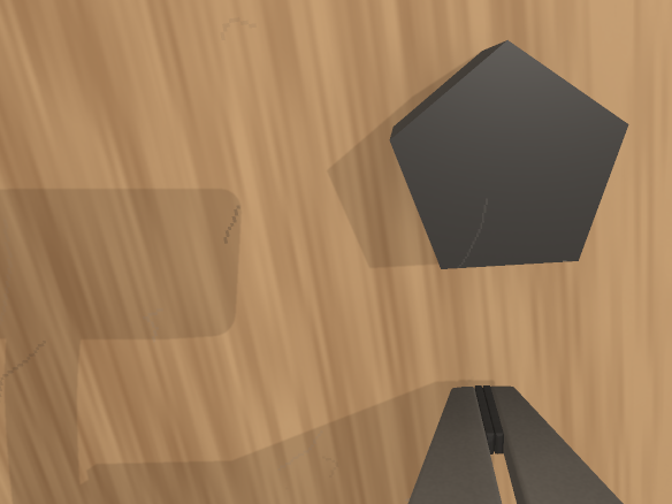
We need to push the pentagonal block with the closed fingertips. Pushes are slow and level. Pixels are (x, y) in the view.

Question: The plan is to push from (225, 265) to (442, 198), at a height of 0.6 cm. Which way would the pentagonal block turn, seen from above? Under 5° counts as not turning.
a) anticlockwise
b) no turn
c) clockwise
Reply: a
